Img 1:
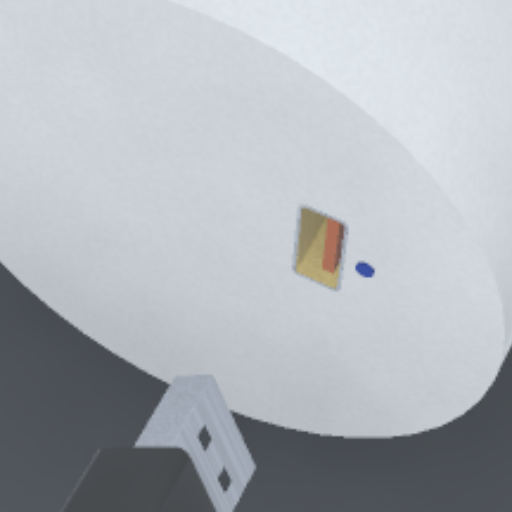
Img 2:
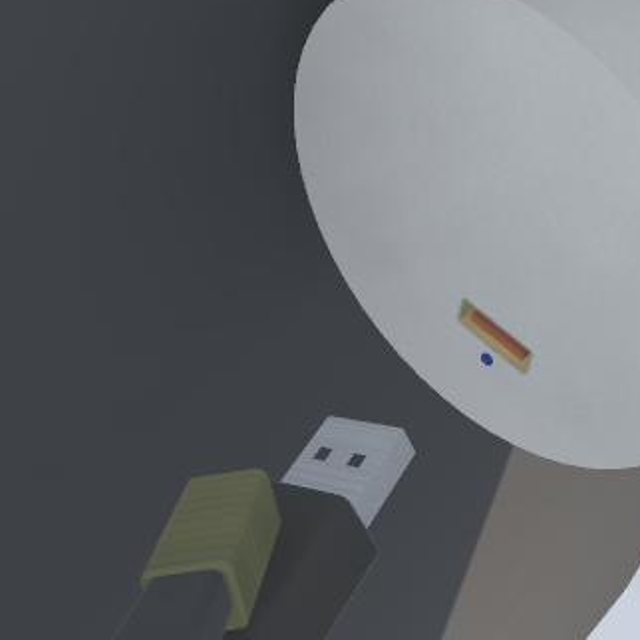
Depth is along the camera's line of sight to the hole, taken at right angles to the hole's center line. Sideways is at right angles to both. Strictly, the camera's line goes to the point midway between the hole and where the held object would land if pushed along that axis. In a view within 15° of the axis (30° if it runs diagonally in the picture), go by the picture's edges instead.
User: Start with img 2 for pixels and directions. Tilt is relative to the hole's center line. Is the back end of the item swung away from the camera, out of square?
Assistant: No

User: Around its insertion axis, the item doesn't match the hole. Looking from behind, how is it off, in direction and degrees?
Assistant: Counter-clockwise by 31°

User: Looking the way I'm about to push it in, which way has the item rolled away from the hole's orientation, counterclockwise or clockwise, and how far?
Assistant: Counterclockwise, 31°.

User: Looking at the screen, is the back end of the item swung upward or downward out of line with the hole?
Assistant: downward

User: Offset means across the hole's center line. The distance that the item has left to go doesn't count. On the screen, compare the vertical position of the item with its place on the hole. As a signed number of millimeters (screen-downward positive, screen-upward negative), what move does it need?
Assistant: +0.7 mm

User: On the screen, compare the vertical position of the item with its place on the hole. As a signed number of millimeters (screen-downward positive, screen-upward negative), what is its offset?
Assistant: -0.7 mm

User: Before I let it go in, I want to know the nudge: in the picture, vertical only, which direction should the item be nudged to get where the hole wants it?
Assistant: Down
